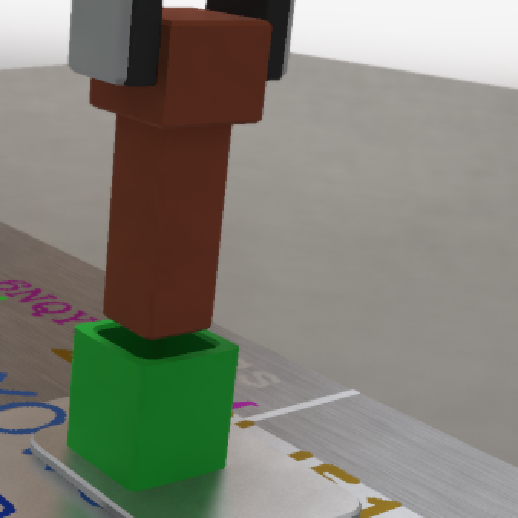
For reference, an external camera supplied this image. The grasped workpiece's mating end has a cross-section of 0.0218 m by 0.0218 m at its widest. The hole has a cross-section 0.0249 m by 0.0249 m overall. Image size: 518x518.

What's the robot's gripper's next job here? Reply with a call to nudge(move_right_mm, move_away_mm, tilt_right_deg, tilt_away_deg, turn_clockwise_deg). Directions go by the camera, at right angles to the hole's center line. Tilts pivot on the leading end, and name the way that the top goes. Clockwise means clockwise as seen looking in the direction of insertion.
nudge(0.2, 1.0, 0, 0, 0)
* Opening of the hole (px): (156, 336)
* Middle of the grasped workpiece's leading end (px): (156, 322)
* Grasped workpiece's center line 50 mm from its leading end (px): (172, 134)
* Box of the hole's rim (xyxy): [91, 315, 222, 359]
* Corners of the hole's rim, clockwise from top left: (91, 328), (165, 315), (222, 345), (146, 359)
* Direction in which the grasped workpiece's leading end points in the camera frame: [-0.07, 0.94, 0.34]
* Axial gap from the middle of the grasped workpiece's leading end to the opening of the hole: 4.2 mm
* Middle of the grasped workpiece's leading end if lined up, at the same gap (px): (157, 321)
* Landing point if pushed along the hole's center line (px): (155, 337)
